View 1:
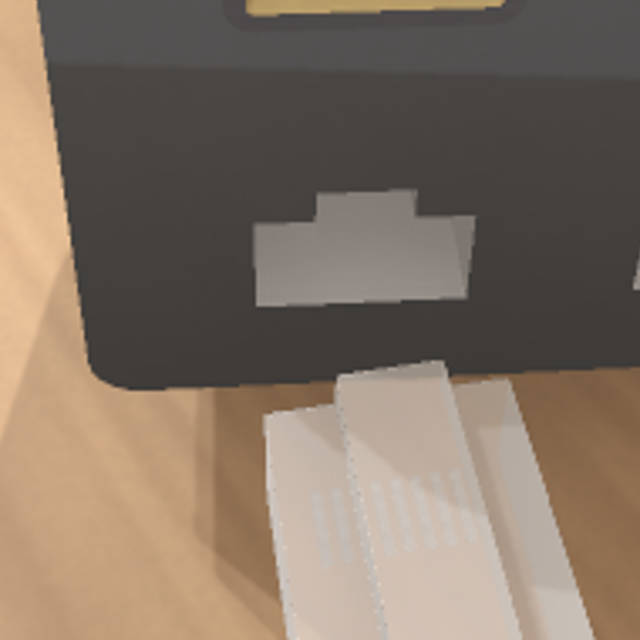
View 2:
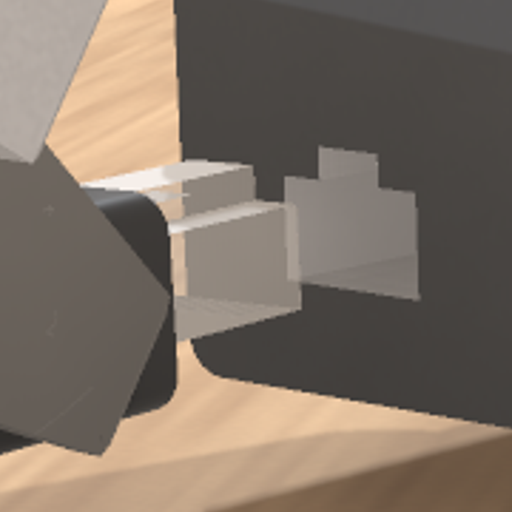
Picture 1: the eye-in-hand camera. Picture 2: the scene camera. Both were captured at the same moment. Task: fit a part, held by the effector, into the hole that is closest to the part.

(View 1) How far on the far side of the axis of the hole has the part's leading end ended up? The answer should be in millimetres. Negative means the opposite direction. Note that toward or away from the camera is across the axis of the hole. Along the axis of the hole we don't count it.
-0.8
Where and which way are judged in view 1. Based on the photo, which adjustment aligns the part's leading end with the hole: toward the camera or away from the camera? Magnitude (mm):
away, 0.8 mm
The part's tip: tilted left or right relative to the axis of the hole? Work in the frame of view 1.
left
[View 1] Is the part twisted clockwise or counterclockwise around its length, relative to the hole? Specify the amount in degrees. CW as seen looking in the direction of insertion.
0°
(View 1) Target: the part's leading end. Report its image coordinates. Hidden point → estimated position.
x=385, y=433
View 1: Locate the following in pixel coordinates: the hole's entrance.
x=363, y=262
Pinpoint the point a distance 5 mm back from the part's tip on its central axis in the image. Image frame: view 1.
x=409, y=537
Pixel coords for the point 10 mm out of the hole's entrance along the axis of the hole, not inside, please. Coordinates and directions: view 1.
x=383, y=432
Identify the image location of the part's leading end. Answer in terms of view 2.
x=229, y=248
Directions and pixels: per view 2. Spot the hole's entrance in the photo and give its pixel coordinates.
x=350, y=237
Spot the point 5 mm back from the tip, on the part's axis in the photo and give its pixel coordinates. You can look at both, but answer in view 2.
x=175, y=262
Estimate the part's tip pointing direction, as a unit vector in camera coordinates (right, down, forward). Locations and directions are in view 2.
[0.51, -0.19, 0.84]
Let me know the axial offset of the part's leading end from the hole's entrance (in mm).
10.5 mm
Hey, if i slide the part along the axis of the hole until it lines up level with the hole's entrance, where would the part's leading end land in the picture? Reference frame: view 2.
x=350, y=225
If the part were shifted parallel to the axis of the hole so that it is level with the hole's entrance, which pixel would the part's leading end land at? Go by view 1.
x=364, y=253
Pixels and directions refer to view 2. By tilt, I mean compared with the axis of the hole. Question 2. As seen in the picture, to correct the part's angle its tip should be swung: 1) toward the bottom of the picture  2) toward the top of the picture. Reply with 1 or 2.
1
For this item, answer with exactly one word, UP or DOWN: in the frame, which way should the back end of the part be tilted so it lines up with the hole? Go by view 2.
UP
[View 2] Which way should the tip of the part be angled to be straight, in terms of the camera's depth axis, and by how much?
Toward the camera, 6°
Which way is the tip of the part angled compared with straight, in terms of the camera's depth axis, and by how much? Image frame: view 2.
Away from the camera, 6°
